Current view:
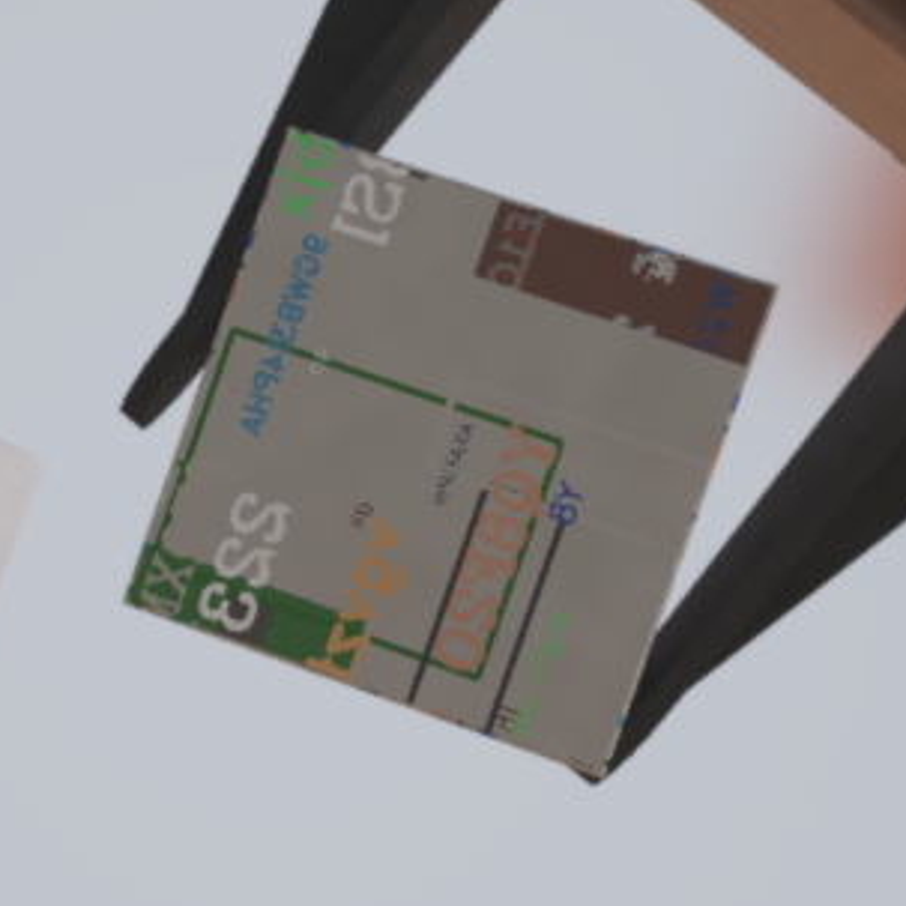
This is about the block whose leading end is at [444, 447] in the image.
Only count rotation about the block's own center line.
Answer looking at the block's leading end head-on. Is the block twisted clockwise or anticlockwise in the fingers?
Anticlockwise
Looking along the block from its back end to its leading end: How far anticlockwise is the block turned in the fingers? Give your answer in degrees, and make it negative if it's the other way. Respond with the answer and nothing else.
-19
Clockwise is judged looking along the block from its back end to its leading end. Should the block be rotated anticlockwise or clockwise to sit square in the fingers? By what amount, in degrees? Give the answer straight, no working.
Anticlockwise, 19 deg
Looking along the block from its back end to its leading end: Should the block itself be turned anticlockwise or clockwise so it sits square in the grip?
Anticlockwise
